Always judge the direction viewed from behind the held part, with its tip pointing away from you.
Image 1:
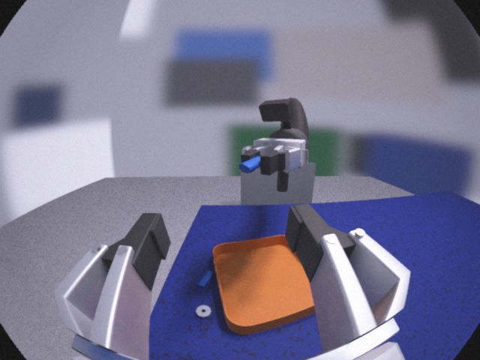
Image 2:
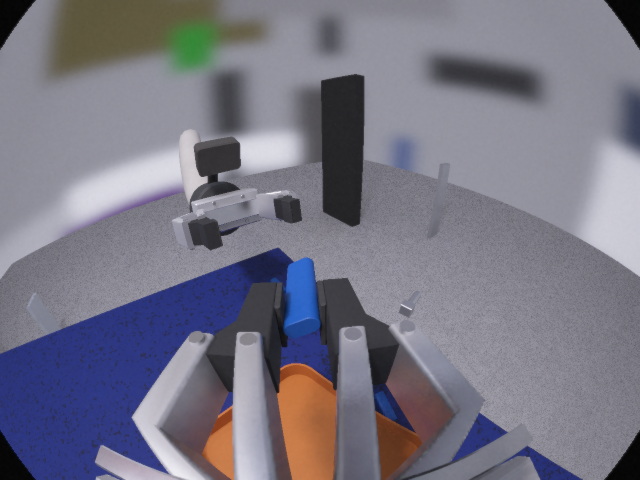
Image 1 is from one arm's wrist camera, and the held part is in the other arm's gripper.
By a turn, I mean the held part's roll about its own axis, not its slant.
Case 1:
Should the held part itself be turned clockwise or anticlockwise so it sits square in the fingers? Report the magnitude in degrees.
24 degrees clockwise

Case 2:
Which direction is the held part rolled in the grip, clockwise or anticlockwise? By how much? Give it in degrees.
24 degrees anticlockwise
